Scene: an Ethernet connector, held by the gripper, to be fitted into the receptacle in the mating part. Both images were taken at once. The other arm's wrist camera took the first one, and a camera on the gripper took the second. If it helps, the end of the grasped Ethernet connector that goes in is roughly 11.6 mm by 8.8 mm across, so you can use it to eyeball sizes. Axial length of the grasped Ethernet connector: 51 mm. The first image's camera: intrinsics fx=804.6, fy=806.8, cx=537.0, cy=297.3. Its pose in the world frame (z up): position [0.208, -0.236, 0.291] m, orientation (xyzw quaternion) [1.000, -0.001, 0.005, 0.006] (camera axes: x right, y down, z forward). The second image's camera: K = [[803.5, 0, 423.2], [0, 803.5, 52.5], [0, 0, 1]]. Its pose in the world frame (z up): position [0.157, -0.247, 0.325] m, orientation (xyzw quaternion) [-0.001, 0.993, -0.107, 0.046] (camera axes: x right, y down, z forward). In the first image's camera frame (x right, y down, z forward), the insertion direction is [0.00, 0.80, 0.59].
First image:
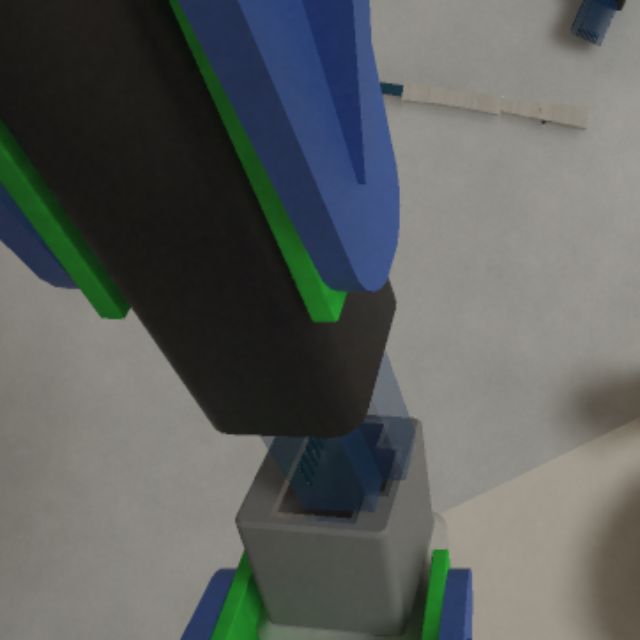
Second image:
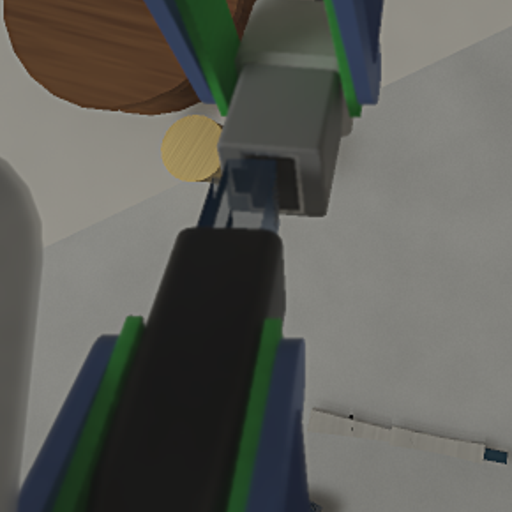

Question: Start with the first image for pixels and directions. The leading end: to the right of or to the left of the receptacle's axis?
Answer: Right

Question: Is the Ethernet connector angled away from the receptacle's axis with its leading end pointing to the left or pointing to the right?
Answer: Right

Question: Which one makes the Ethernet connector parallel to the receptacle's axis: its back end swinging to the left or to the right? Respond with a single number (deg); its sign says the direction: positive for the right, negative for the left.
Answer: +8

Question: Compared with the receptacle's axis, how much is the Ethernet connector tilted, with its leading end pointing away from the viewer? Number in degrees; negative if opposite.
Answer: +9

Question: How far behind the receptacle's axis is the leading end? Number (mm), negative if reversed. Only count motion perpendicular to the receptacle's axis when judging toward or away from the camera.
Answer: -1
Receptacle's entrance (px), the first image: [333, 465]
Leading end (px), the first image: [355, 456]
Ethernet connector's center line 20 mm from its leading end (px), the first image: [291, 320]
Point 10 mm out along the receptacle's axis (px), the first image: [317, 390]
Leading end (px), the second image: [254, 191]
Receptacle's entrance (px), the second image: [273, 183]
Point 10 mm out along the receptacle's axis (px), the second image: [257, 243]
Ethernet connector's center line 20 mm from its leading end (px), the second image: [226, 302]
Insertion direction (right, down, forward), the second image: [0.06, -0.67, 0.74]
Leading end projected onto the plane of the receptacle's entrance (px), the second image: [256, 182]
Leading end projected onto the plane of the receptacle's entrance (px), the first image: [357, 466]

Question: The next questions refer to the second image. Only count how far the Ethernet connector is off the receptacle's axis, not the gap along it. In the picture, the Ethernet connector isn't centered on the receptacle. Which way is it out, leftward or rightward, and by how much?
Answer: Leftward, 2 mm

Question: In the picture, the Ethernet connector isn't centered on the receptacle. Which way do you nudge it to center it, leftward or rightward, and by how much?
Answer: Rightward, 2 mm

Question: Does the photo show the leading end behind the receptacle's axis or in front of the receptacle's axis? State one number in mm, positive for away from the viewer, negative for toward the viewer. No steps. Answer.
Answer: +1

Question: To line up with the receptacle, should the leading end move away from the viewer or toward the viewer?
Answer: Toward
